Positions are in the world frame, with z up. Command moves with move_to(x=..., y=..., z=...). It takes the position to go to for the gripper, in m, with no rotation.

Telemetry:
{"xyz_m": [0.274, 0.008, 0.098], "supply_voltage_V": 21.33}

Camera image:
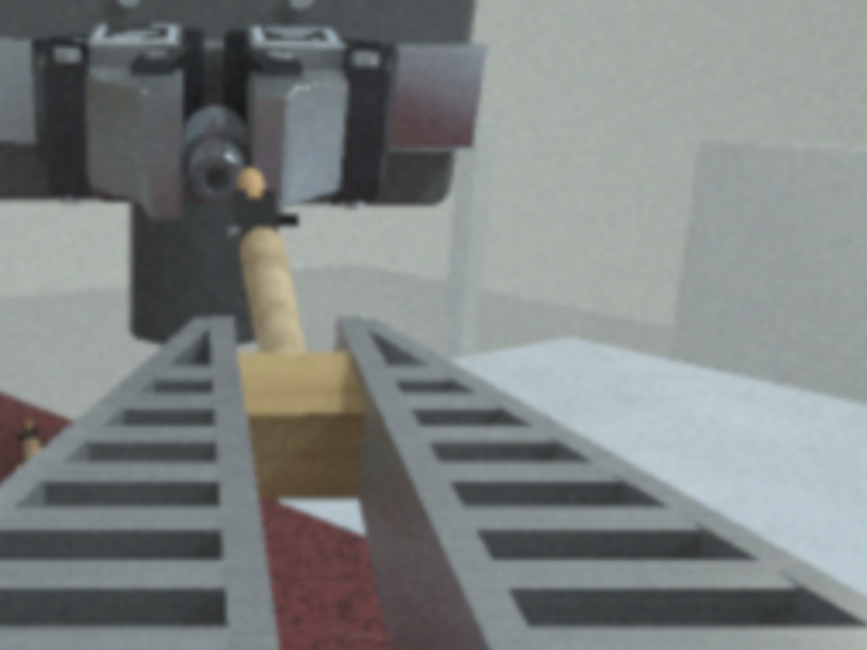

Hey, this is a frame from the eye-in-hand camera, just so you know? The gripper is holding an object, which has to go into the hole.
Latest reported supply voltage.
21.33 V
